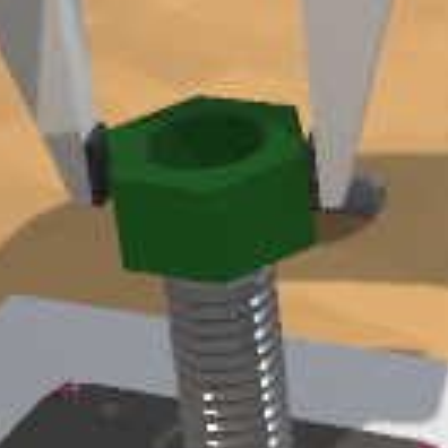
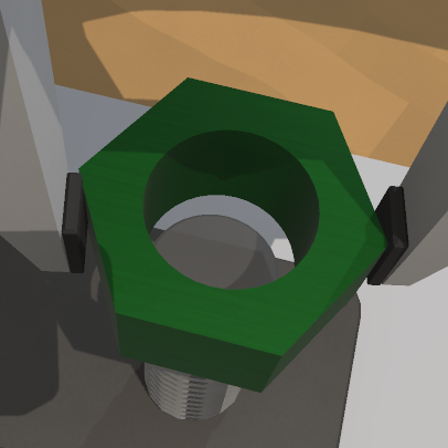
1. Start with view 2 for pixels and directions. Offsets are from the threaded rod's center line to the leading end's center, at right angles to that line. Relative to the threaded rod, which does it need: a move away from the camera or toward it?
away
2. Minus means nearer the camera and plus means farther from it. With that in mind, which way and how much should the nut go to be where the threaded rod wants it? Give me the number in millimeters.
+0.7 mm
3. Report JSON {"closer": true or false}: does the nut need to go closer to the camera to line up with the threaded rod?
{"closer": false}
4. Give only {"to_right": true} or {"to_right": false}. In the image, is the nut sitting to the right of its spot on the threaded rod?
{"to_right": true}
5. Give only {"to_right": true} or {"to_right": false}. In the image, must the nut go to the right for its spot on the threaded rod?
{"to_right": false}
